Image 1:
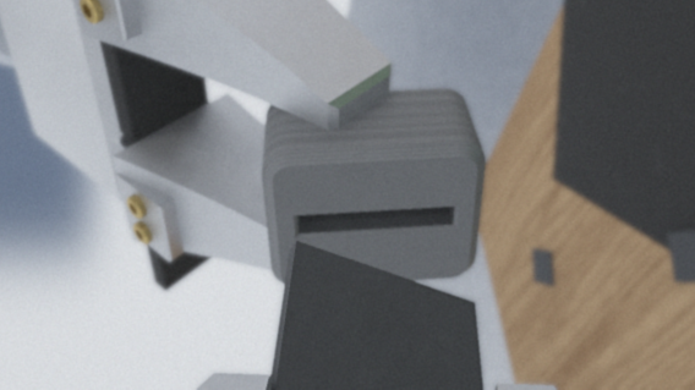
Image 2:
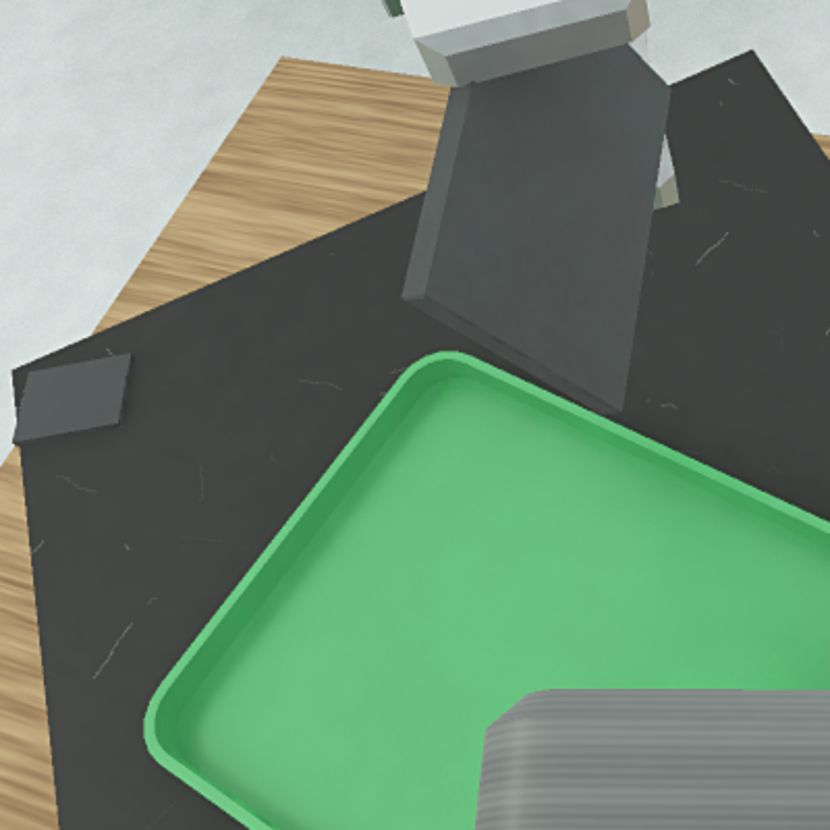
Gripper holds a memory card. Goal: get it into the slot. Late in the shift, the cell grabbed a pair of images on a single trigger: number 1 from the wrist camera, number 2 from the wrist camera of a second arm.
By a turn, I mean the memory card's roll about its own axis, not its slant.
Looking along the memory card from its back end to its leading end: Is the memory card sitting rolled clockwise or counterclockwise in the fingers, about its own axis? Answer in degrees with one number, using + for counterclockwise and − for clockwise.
-26.5
